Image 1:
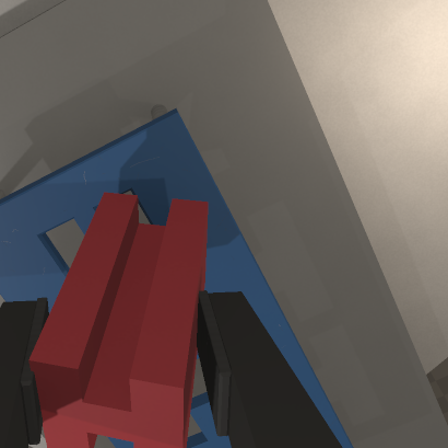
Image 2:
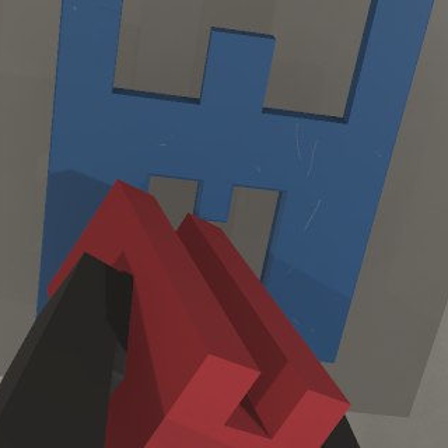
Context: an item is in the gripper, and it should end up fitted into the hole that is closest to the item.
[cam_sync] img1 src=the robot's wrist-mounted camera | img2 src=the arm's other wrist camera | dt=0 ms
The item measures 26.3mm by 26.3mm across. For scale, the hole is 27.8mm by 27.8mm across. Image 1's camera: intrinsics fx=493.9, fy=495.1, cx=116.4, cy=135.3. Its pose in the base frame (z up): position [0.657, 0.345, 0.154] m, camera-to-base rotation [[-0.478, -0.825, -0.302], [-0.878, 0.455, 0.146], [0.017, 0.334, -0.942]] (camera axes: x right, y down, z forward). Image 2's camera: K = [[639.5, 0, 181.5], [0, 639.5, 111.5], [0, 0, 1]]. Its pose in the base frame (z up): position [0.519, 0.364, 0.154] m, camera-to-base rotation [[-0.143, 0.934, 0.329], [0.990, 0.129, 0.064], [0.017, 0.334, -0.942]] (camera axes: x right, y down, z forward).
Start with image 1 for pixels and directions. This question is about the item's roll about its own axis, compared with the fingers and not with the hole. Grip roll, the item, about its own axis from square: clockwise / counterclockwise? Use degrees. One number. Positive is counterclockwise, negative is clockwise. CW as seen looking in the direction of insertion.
1.2

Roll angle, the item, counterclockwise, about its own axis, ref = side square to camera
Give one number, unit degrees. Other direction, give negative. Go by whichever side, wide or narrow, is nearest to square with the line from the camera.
12.2

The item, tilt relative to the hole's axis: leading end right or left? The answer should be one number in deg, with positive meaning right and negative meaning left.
15.3

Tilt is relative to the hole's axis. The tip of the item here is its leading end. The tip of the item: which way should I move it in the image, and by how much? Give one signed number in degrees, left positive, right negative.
15.3°

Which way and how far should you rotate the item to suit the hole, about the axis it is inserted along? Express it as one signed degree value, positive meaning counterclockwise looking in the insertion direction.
+26.3°

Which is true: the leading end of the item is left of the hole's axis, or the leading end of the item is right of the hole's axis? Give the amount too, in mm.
12.8 mm right

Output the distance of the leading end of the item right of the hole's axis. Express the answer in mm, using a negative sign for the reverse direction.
12.8

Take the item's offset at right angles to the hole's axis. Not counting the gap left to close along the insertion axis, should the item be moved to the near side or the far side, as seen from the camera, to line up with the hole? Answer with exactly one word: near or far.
far

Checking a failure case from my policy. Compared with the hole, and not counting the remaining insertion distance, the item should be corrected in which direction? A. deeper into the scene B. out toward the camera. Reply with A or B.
A

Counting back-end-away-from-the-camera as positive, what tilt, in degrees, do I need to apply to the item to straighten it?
-8.4 degrees

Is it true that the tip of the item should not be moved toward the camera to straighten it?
Yes
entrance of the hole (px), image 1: (109, 253)
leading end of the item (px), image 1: (155, 238)
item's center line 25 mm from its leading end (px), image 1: (136, 312)
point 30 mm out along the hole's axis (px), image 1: (110, 328)
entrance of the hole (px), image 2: (206, 244)
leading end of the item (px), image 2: (136, 257)
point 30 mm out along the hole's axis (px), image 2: (216, 338)
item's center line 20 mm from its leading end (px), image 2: (165, 318)
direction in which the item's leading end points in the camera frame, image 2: [-0.31, -0.34, 0.89]
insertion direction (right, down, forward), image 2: [-0.02, -0.33, 0.94]
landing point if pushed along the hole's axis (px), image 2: (138, 242)
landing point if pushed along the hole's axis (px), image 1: (154, 226)
